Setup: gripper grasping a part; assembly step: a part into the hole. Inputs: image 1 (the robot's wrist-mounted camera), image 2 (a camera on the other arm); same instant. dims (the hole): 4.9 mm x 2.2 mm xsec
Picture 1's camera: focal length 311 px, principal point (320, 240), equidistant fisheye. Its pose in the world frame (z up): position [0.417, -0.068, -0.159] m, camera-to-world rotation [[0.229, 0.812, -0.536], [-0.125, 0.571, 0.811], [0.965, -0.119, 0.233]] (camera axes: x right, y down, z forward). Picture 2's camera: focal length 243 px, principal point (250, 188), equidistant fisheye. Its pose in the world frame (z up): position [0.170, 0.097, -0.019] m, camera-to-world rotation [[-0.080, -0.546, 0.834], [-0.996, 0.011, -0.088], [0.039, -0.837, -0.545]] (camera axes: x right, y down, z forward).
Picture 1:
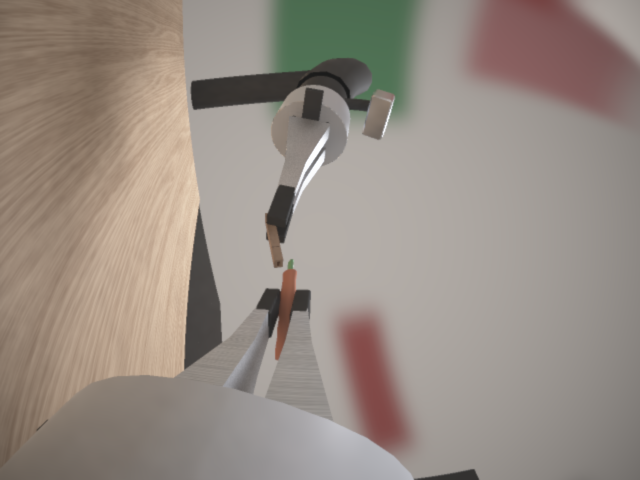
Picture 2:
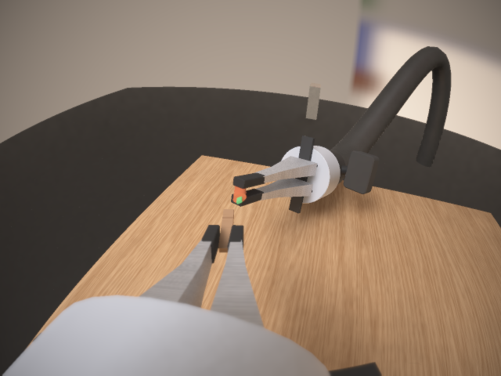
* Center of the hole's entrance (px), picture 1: (278, 263)
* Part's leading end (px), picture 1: (290, 261)
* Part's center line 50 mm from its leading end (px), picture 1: (283, 341)
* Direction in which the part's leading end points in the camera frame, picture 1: [0.02, -0.77, 0.63]
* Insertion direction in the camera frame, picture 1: [-0.25, -0.76, 0.60]
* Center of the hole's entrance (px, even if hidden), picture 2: (228, 212)
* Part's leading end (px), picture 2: (239, 202)
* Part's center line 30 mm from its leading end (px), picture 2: (240, 190)
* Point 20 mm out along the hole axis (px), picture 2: (230, 197)
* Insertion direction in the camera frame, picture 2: [0.00, 0.56, -0.83]
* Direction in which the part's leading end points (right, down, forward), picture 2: [0.02, 0.31, -0.95]
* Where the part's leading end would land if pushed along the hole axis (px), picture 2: (239, 205)
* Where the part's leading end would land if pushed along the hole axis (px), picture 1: (289, 254)
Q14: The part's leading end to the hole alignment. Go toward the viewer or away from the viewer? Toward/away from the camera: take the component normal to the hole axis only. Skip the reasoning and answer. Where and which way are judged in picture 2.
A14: Away
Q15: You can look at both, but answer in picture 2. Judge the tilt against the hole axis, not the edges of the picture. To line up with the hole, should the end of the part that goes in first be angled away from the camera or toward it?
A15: away
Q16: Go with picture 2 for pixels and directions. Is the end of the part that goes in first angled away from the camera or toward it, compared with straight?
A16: toward
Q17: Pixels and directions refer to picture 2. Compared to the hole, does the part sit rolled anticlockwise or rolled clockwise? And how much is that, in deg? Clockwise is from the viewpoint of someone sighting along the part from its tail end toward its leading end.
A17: Hard to tell from this view: probably between 55.0° clockwise and 14.0° clockwise. A closer look or another angle would help.
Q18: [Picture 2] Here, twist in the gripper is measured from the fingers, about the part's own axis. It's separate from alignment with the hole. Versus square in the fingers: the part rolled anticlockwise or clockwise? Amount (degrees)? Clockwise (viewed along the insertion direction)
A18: Hard to tell from this view: somewhere between 58.0° clockwise and 18.0° clockwise. I'd look again from closer, or from another side.
